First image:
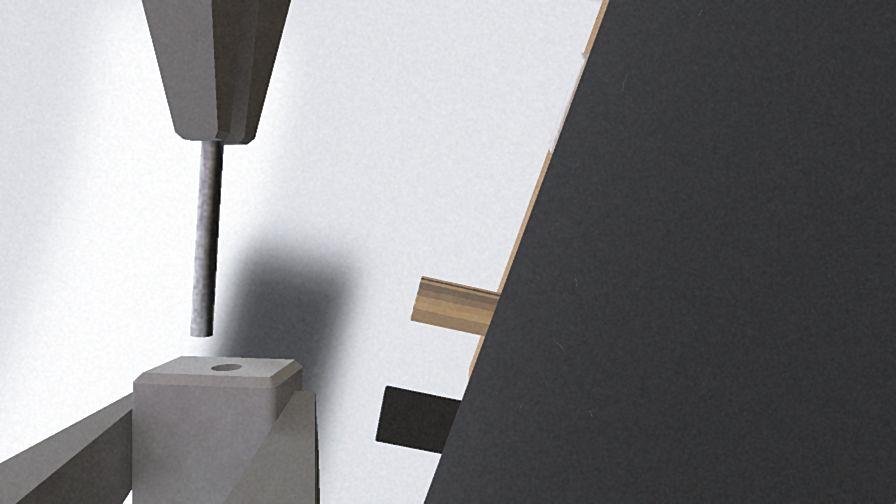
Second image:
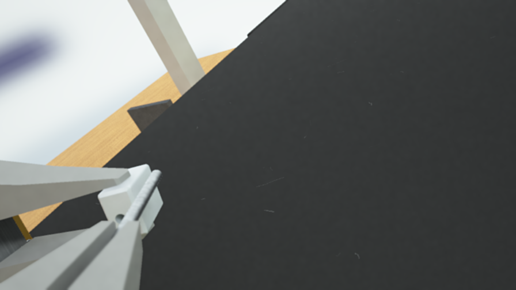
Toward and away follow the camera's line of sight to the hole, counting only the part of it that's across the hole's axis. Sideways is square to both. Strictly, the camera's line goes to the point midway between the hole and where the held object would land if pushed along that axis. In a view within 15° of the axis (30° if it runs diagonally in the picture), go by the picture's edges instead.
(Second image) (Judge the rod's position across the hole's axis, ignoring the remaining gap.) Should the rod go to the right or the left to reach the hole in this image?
The left
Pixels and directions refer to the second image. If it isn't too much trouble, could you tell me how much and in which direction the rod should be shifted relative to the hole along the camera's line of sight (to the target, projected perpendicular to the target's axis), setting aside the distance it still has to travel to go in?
32 mm away from the camera
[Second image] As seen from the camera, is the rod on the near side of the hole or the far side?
near
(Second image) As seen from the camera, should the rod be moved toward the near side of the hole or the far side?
far
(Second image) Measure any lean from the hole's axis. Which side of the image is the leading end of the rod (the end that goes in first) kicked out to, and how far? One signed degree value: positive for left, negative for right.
2°
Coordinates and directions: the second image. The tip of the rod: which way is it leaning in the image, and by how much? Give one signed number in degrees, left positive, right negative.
2°
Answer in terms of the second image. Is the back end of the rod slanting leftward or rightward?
It slants rightward.
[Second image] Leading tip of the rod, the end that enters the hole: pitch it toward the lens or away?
Away
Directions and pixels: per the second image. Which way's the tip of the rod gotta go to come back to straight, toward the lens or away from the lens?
Away
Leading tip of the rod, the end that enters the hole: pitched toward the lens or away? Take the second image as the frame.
Toward the lens
